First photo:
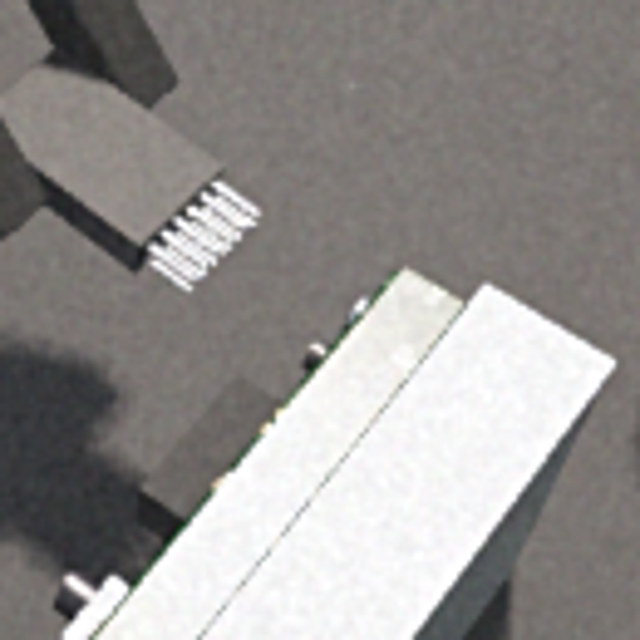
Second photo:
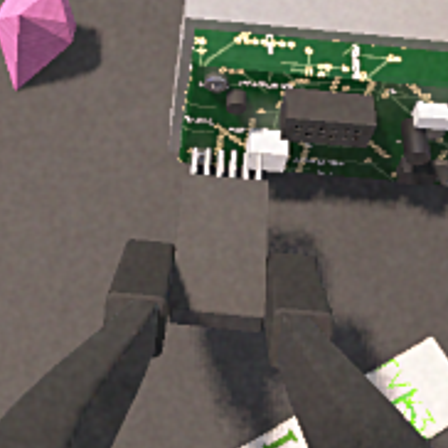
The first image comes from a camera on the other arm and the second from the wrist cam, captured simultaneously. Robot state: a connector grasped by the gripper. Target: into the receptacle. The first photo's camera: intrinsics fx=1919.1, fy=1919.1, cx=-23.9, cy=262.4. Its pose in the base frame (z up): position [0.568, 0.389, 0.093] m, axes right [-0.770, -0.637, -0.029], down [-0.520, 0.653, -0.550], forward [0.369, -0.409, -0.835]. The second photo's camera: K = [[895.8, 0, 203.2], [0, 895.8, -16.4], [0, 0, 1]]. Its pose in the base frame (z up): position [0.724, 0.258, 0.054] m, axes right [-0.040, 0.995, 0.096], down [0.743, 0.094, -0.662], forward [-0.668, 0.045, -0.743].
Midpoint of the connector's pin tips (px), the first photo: (223, 252)
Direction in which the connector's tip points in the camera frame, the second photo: [0.08, -0.69, 0.72]
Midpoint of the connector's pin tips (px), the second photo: (227, 156)
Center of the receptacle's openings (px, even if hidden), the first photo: (186, 447)
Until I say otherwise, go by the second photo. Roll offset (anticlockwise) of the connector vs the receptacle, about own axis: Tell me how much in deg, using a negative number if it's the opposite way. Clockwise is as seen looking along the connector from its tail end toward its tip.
3
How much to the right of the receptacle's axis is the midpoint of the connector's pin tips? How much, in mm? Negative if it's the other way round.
-20.6
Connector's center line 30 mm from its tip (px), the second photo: (217, 298)
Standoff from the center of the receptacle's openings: 10.8 mm
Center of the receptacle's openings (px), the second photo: (327, 133)
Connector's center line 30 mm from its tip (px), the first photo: (36, 114)
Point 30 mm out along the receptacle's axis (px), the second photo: (335, 268)
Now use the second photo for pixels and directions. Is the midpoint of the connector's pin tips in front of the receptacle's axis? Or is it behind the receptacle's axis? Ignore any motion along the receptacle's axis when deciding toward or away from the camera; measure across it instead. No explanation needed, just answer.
In front
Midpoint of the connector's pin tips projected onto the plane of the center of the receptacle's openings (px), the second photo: (228, 110)
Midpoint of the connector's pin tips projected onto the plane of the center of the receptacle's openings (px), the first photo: (298, 300)
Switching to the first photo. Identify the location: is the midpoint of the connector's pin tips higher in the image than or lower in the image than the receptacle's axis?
Higher
